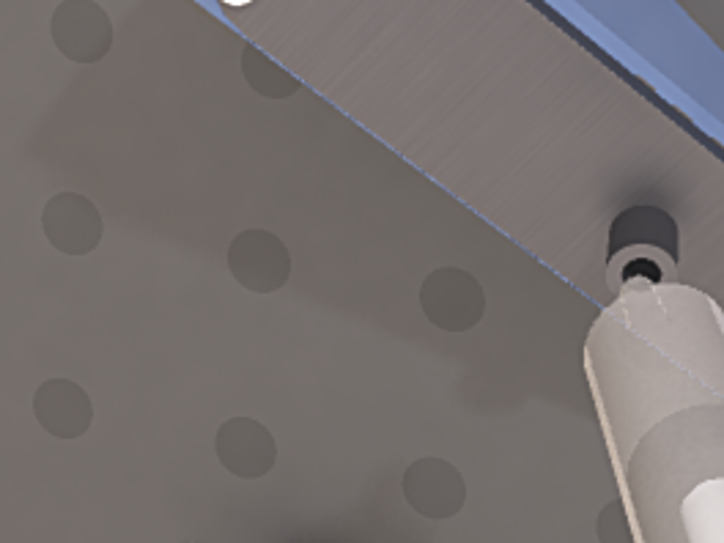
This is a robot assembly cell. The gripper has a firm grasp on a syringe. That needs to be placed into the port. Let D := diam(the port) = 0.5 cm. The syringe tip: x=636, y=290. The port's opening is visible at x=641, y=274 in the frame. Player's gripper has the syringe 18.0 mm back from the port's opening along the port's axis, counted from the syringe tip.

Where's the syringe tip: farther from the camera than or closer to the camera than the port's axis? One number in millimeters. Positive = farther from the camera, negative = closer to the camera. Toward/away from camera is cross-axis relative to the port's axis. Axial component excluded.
-10.0

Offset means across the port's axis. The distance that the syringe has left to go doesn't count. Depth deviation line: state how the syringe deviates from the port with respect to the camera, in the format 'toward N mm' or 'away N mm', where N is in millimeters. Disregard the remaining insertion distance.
toward 10.0 mm

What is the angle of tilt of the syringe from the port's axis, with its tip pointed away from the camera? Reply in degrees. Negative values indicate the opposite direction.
2.2

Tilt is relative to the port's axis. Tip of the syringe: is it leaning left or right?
Left.

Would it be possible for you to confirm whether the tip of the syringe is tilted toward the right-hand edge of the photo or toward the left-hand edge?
It is tilted toward the left-hand edge.

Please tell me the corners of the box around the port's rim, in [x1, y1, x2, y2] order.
[621, 257, 661, 291]

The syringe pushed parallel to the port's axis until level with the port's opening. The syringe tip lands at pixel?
x=641, y=204

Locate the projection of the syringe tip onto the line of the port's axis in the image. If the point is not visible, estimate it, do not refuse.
x=636, y=364

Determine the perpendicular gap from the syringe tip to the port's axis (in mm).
10.0 mm
